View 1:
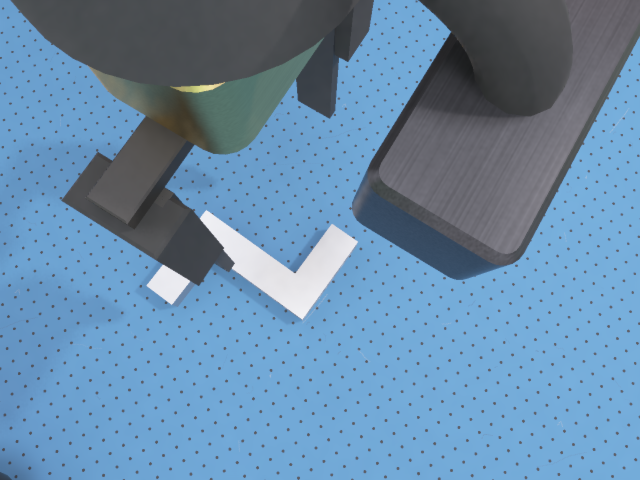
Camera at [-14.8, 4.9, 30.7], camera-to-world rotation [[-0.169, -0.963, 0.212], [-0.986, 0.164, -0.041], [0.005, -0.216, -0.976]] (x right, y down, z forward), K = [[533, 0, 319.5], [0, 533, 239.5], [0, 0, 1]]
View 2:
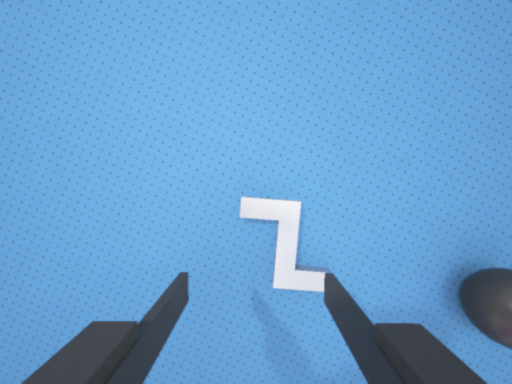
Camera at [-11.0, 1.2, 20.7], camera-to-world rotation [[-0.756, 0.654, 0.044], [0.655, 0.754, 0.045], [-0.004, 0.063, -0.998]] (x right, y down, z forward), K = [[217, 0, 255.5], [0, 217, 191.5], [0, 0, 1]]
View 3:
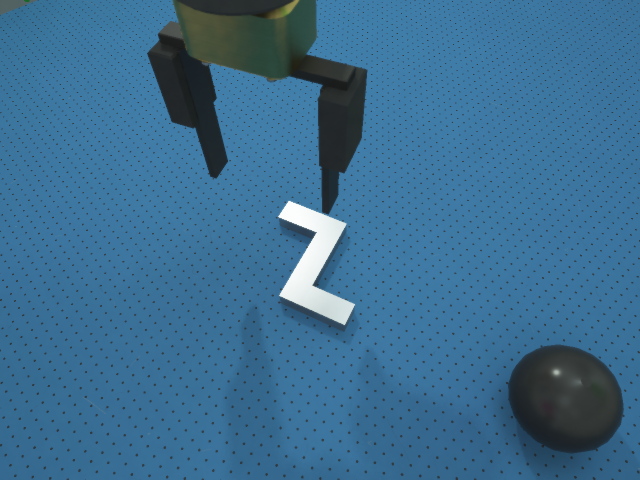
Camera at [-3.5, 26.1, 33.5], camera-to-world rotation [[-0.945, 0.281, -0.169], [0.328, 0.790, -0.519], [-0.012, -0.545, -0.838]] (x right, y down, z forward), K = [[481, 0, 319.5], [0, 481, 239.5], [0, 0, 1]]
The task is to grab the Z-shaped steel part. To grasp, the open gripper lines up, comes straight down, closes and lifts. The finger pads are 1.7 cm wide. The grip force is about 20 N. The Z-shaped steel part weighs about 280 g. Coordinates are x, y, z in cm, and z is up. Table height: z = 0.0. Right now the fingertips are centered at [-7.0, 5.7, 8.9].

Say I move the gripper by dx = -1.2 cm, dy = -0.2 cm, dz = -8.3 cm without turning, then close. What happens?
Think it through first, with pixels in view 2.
Open fingertips: [224, 233] and [305, 233]
Their height above the table: 0.6 cm
Way in: clear.
The fingers overlap it by 0.7 cm from their tips.
Width at the pads: 1.9 cm
Once gripped, the pads press on it head-on.
Weight: about 280 g
Center of mass: [285, 243], 0.9 cm horizontally from the middle of where it's gripped
The pads can hold that.
Answer: It's held firmly, and lifts cleanly.
